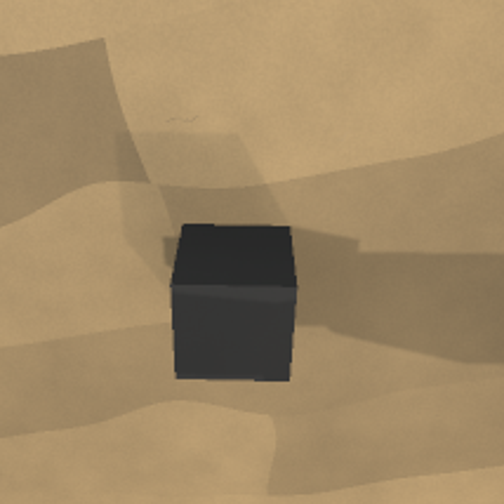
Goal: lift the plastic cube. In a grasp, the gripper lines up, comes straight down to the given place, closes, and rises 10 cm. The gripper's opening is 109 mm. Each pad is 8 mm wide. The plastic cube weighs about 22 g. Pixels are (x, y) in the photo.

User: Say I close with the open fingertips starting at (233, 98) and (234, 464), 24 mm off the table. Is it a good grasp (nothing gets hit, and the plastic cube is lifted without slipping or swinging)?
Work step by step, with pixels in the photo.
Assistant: Way in: clear.
The fingers overlap it by 5 mm from their tips.
Width at the pads: 28 mm
Once gripped, the pads press on it head-on.
Weight: about 22 g
Center of mass: (234, 300), 0 mm horizontally from the middle of where it's gripped
The pads can hold that.
Answer: Yes.
